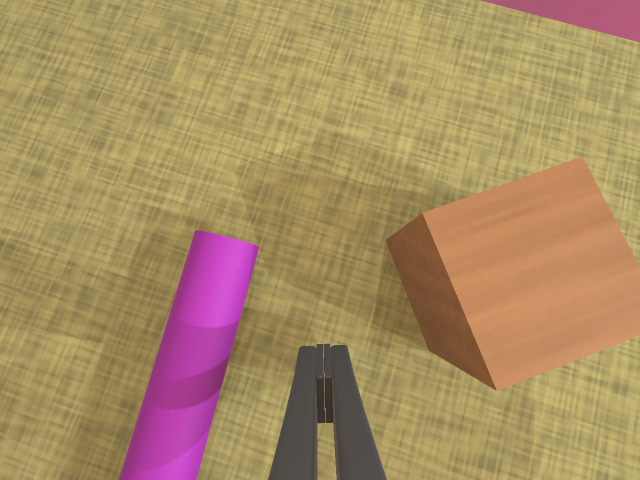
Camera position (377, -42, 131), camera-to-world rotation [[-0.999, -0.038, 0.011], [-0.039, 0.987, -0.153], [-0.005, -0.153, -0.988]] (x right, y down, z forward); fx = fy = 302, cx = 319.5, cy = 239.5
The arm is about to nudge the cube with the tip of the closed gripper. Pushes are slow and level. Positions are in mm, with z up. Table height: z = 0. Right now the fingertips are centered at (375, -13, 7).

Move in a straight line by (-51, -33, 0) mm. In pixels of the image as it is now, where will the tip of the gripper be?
(452, 283)

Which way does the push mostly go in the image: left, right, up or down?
right

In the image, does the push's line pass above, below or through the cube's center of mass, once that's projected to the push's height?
Through it

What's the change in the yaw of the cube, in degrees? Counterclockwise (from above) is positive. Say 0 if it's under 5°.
0
